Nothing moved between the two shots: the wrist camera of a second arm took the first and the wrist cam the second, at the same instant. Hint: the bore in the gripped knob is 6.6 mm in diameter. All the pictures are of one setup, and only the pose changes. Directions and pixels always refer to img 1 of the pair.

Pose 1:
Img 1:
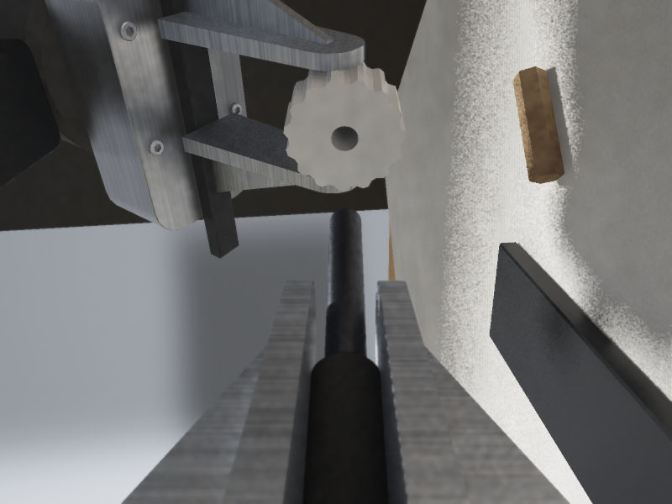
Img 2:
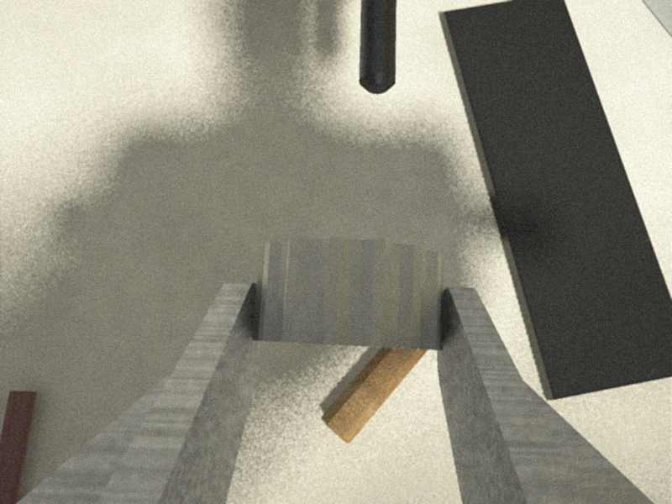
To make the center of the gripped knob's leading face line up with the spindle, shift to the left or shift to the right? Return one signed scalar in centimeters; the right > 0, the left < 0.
+0.02
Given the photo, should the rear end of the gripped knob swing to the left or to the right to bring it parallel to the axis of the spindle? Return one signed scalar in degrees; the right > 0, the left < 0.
0
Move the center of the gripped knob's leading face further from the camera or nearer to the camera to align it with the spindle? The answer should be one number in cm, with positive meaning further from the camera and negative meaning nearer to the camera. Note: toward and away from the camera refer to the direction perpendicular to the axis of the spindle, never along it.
+0.36
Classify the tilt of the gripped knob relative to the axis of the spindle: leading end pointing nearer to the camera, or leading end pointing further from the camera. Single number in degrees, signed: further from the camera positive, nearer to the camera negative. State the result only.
+1
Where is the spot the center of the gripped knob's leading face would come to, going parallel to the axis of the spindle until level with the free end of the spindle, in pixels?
(344, 202)

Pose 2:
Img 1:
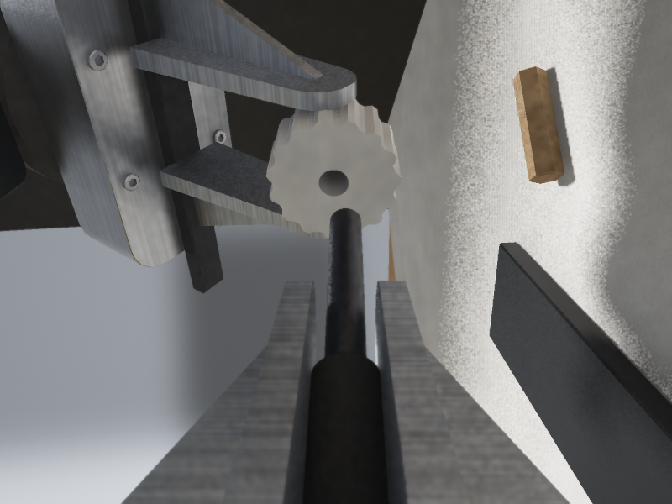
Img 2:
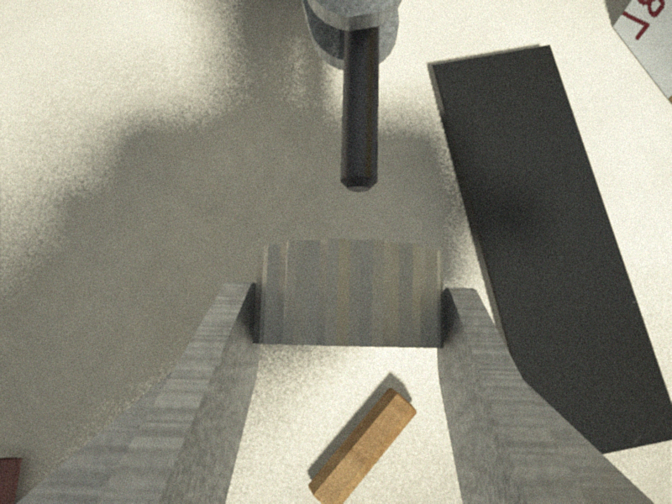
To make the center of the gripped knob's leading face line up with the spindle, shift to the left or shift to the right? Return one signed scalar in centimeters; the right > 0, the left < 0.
+0.26
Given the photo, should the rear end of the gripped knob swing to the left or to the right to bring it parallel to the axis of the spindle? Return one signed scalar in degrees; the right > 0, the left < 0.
0
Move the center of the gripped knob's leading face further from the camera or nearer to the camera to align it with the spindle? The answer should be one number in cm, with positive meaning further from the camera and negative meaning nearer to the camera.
+0.11
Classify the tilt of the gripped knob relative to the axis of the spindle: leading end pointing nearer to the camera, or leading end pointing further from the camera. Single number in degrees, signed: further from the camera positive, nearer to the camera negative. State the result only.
0
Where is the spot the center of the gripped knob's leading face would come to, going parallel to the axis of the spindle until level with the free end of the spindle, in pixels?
(332, 212)

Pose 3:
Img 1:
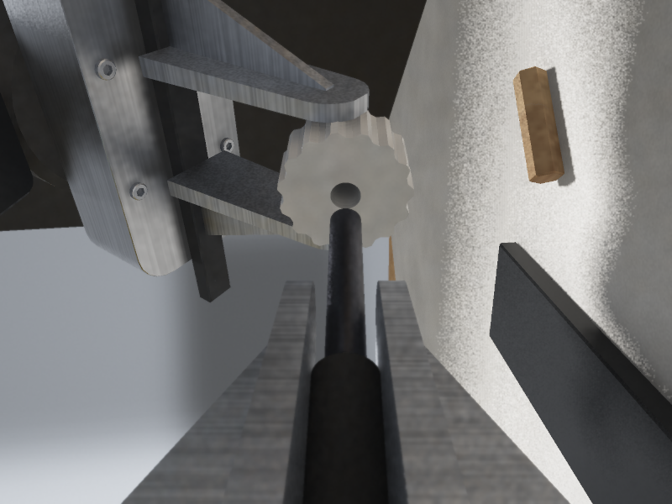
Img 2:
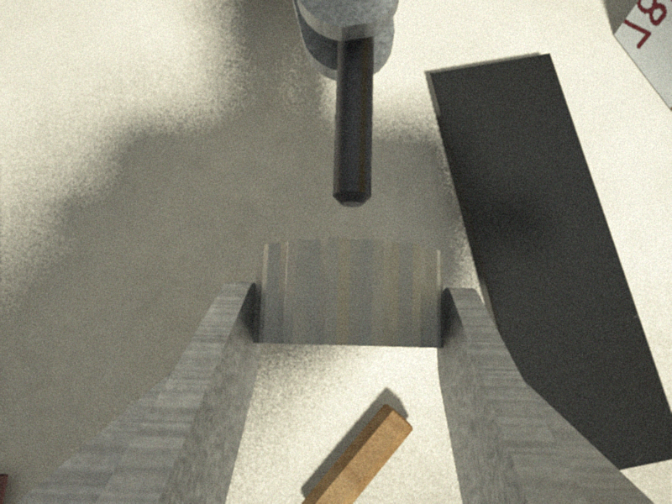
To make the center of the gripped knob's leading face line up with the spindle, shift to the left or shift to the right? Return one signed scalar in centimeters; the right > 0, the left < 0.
0.00
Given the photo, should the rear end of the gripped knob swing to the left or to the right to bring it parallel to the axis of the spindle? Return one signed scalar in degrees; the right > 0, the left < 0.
0
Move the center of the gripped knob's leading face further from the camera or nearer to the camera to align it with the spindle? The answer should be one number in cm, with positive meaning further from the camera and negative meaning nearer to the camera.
0.00
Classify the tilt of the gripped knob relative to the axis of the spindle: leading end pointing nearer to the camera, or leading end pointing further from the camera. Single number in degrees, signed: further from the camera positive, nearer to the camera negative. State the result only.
0
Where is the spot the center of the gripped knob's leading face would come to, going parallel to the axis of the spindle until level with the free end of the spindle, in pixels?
(345, 217)

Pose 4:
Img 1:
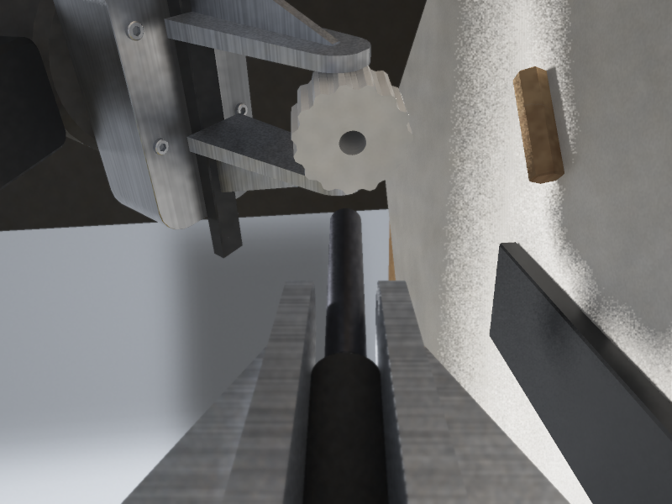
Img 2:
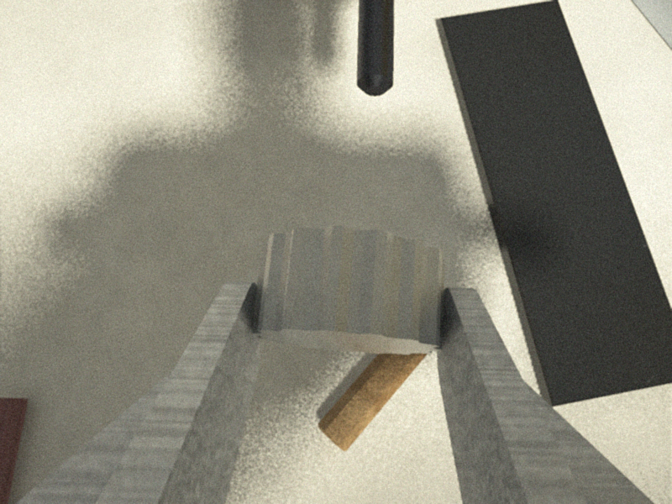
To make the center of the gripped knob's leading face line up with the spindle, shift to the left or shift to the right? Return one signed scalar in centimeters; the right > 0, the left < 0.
-0.17
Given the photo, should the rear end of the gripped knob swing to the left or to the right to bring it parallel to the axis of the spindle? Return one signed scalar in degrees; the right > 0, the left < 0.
+4
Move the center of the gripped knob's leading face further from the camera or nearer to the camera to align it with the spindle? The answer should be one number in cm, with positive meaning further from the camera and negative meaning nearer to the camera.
+0.29
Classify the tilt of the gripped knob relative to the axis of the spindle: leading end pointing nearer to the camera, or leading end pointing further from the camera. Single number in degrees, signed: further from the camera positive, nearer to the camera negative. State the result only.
+3
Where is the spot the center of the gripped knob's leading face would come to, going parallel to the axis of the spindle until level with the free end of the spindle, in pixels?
(354, 205)

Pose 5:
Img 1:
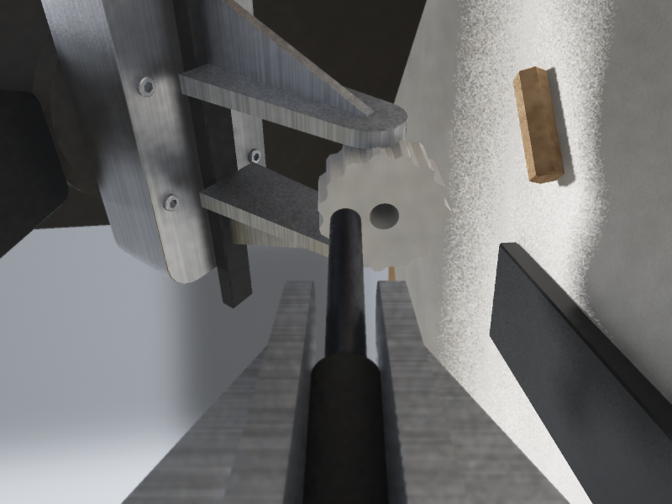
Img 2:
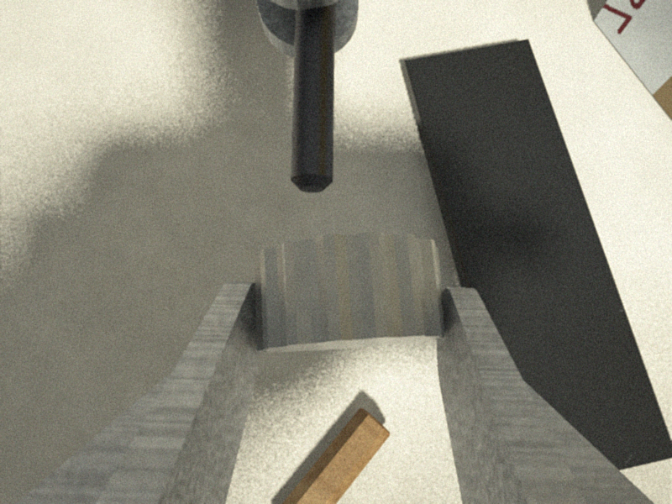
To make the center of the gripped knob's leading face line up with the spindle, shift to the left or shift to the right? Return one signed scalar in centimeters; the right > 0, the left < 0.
-0.82
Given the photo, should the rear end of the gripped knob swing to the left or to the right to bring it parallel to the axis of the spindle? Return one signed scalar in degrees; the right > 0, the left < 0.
+2
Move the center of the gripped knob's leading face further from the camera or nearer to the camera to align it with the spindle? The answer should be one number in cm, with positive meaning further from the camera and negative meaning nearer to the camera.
-0.59
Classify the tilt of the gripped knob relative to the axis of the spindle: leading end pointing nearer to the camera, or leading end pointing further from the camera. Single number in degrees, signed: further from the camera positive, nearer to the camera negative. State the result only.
-4
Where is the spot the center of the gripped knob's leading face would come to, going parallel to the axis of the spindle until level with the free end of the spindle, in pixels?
(386, 238)
